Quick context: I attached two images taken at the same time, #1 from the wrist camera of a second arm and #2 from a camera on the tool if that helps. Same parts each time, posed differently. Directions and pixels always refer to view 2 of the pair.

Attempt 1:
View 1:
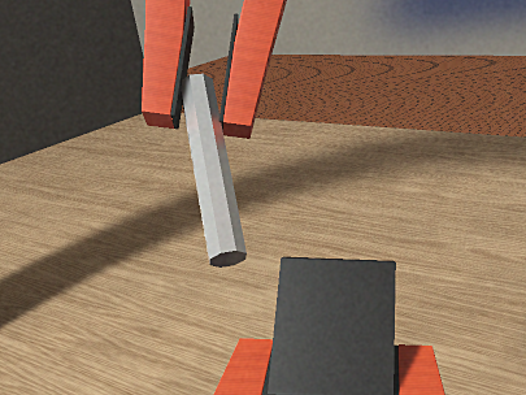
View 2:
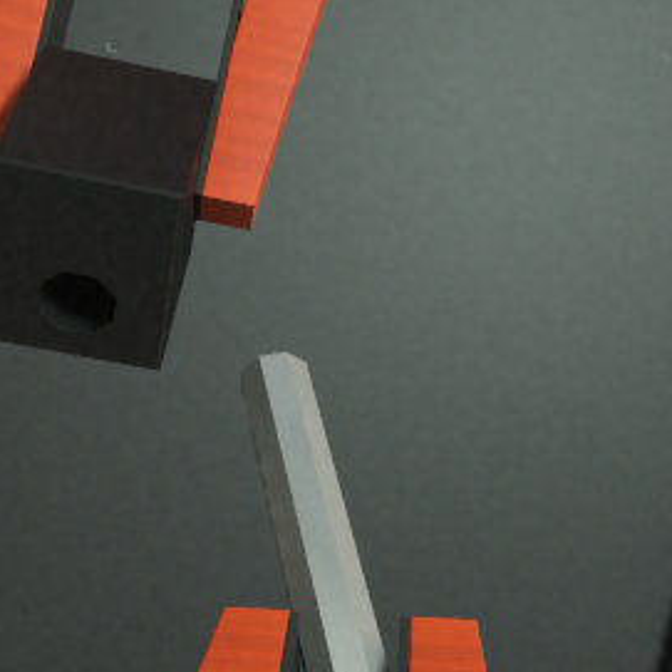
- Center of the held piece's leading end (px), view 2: (273, 376)
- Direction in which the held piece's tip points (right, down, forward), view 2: [-0.24, -0.70, 0.67]

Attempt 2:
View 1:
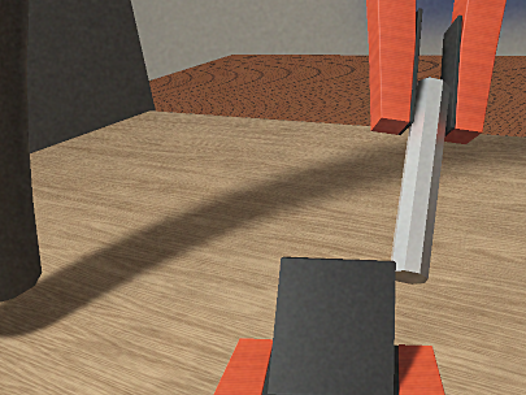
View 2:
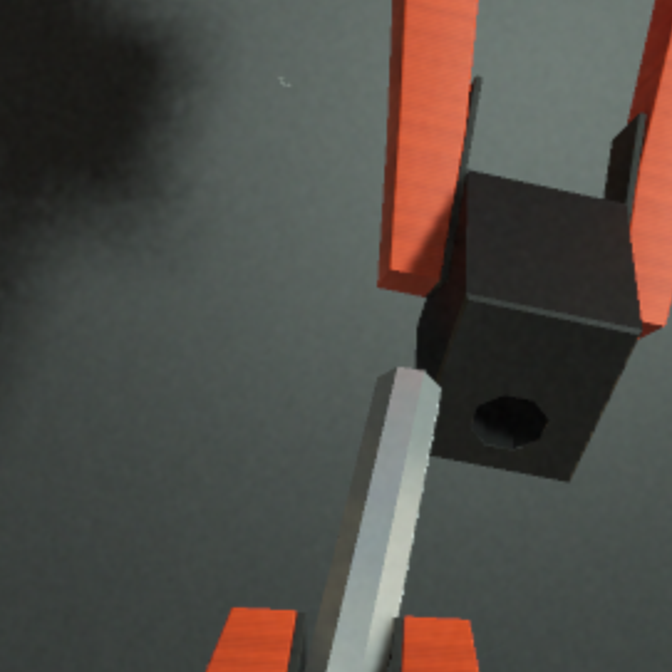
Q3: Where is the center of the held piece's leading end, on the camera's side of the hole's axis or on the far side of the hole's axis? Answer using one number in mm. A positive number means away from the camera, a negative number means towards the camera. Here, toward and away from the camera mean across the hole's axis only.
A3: -5.9
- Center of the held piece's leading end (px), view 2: (408, 392)
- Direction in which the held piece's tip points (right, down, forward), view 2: [0.15, -0.64, 0.75]
